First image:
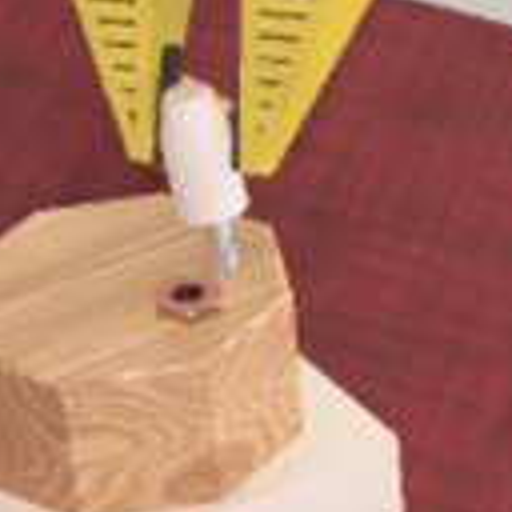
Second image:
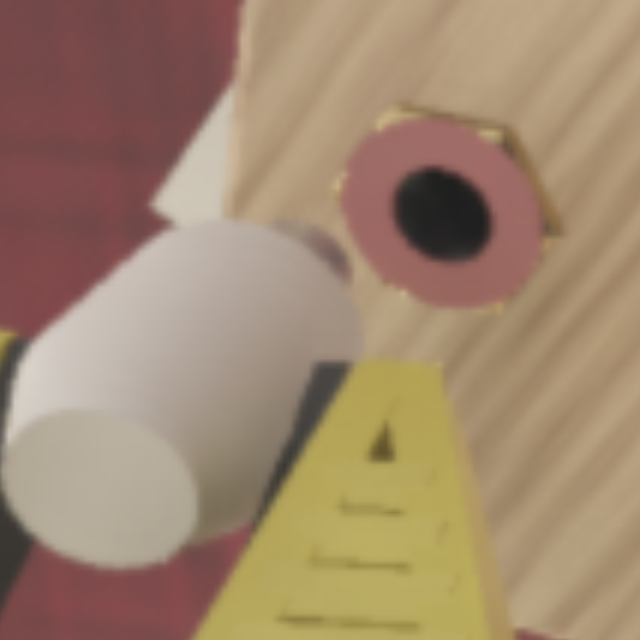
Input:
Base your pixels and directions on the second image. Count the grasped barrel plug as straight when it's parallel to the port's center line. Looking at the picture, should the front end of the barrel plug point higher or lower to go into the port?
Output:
lower
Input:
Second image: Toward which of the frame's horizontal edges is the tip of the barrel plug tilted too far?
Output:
Toward the top edge
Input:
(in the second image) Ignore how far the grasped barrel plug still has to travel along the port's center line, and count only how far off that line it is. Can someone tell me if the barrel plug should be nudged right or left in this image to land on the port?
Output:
It should be nudged right.
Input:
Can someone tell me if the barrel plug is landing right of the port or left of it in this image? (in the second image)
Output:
It's landing left of it.
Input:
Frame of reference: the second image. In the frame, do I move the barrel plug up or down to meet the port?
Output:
up
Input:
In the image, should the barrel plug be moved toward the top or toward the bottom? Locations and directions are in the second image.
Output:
Top
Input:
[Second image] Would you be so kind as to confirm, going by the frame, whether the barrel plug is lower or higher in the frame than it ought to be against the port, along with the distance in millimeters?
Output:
Lower, 1.4 mm
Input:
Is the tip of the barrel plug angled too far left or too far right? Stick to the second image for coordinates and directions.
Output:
Too far left
